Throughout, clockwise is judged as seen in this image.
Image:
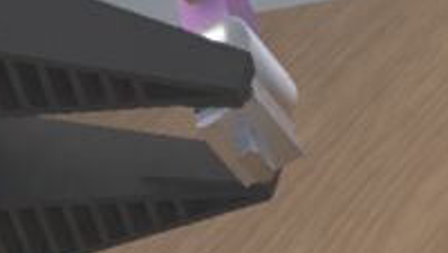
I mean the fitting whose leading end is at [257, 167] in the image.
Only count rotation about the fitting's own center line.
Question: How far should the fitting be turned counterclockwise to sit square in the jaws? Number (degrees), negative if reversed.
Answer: -18
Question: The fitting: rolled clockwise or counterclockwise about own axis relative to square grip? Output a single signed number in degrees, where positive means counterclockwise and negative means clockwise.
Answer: 18
